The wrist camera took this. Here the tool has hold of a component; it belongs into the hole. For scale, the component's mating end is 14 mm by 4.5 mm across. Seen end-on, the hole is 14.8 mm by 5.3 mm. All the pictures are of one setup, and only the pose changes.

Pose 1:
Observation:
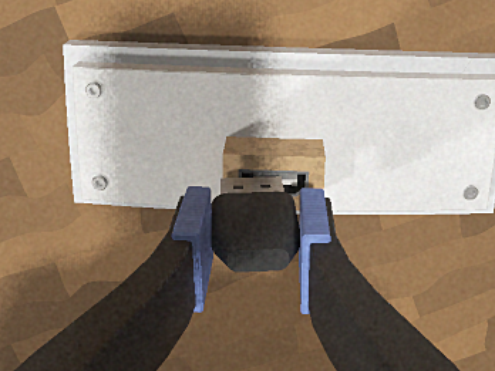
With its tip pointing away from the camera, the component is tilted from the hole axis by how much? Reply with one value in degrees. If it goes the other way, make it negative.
-7
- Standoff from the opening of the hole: 0.8 mm

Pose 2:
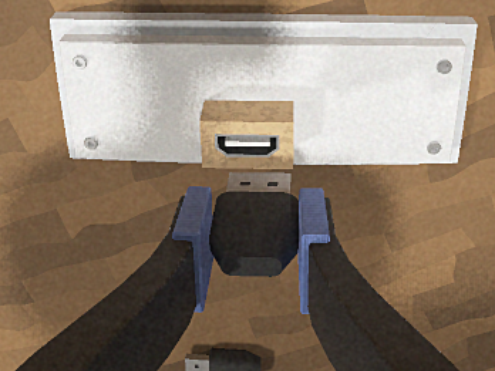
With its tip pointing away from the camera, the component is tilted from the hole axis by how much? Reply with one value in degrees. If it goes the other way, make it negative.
-4
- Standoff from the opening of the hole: 17.2 mm

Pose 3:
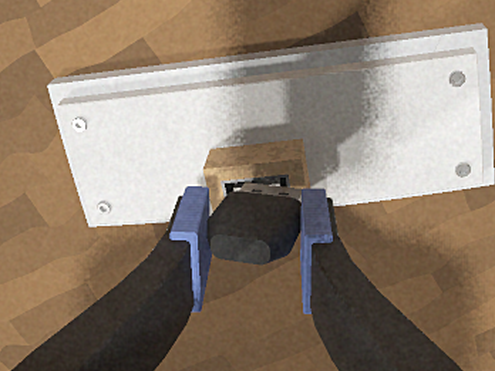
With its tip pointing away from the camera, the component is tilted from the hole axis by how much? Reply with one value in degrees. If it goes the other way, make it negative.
4
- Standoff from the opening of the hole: 3.6 mm

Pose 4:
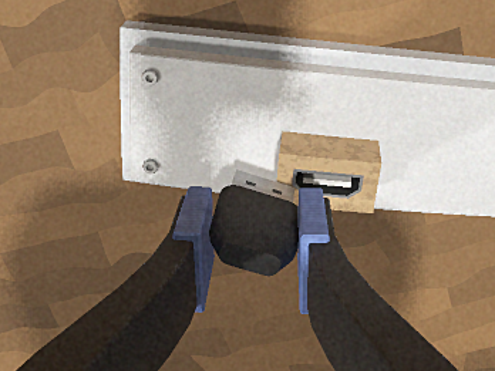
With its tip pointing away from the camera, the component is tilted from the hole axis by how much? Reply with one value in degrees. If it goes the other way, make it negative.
0
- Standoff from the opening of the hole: 1.8 mm

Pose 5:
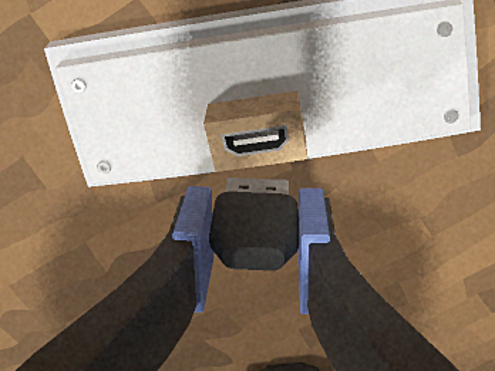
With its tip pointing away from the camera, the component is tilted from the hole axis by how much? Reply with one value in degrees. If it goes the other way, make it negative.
2
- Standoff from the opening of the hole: 13.6 mm
